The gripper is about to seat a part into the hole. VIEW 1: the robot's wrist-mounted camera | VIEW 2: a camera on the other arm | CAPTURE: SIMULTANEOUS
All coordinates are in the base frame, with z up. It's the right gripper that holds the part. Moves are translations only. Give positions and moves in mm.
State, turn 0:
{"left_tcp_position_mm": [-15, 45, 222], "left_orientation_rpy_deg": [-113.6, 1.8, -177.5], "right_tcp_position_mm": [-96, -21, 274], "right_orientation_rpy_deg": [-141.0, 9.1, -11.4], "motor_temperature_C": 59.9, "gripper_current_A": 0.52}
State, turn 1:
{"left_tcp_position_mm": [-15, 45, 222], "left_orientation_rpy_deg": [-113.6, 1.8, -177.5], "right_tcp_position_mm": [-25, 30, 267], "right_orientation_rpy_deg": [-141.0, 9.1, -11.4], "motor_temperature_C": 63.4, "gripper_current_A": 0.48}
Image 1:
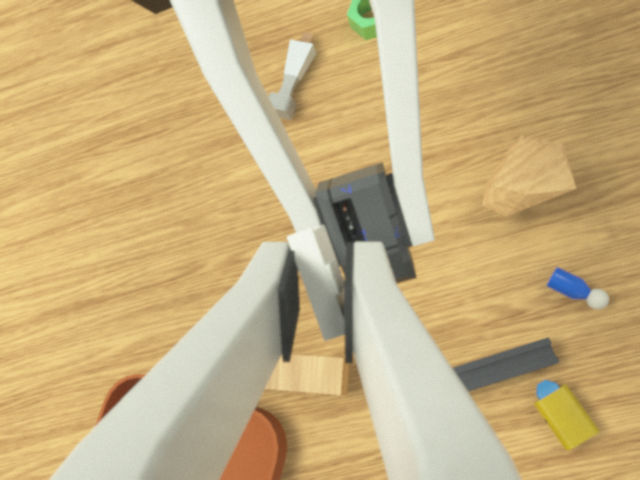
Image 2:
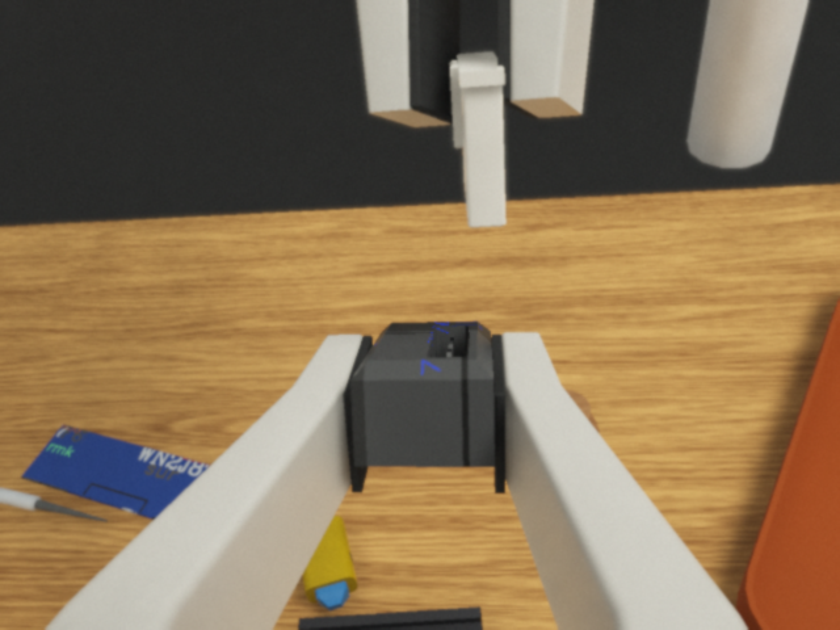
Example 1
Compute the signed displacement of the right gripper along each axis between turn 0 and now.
[71, 51, -7]
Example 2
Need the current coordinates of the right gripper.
[-25, 30, 267]
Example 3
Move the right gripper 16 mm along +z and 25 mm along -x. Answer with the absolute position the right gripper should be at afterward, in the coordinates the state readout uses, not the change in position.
[-50, 30, 283]
